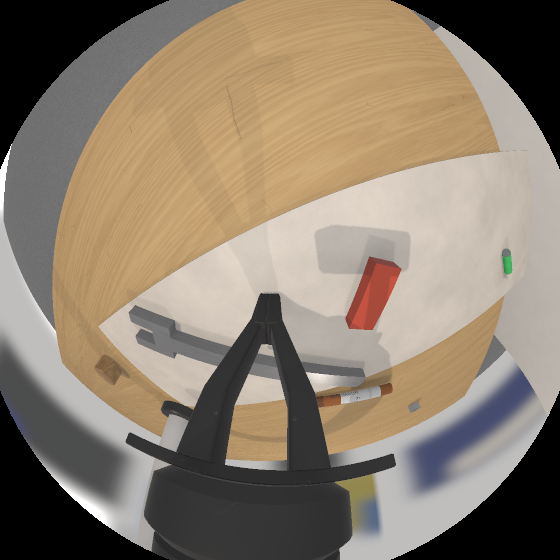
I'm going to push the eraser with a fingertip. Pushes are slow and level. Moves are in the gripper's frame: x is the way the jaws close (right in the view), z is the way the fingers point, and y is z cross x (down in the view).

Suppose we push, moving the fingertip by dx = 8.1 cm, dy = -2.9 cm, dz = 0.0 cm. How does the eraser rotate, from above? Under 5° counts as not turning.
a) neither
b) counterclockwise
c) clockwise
c
